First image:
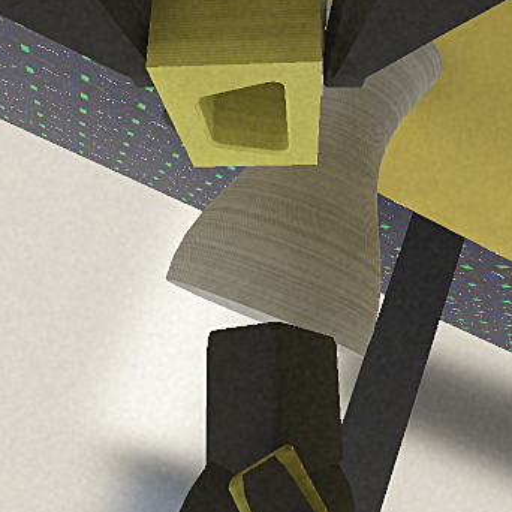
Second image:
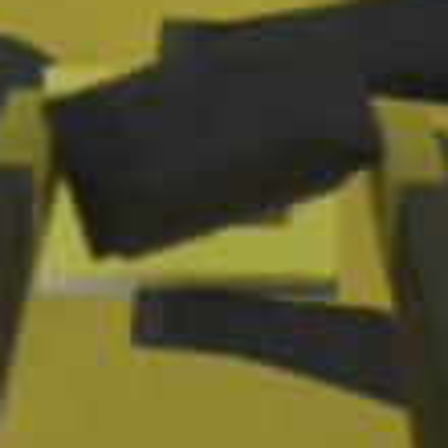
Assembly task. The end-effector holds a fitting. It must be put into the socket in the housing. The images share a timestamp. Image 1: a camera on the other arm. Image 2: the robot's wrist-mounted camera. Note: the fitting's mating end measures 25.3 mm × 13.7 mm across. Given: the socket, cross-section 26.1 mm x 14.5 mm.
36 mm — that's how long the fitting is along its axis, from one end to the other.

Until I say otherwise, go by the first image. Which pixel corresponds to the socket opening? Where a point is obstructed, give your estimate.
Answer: (246, 124)
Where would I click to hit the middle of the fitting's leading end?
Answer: (270, 333)
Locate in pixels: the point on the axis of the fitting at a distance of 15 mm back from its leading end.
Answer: (272, 440)
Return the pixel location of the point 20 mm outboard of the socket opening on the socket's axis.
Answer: (243, 232)
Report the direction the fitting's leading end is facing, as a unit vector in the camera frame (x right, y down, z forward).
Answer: [-0.02, -0.95, 0.32]
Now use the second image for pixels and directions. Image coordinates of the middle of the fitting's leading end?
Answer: (213, 165)
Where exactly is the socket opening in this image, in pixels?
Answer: (189, 169)
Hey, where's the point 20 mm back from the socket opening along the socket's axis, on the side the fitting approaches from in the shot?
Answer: (188, 145)
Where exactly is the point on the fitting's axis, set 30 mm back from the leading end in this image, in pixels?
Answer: (215, 126)
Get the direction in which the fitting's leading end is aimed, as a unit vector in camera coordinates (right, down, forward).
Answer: [0.00, 0.13, 0.99]
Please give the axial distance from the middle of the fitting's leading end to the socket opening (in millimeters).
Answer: 36.8 mm
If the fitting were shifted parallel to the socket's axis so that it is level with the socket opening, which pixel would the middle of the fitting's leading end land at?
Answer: (211, 207)
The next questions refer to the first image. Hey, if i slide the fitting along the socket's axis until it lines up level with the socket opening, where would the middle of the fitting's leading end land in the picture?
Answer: (271, 115)
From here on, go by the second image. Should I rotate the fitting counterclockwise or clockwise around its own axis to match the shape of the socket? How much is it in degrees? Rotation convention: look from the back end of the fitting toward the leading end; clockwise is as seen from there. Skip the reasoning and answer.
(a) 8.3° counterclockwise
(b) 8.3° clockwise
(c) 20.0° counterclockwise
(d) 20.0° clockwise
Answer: d
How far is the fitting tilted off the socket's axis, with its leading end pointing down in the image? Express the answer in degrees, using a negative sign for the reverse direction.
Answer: -1.7
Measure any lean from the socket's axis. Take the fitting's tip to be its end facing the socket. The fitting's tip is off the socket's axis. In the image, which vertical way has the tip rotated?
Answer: Up
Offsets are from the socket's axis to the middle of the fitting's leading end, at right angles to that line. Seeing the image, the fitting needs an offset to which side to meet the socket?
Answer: The left
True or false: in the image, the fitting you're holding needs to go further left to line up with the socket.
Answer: True
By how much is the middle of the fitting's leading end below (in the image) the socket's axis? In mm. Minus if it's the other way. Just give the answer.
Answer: 4.8
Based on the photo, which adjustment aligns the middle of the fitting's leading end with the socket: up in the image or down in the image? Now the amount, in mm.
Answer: Up, 4.8 mm
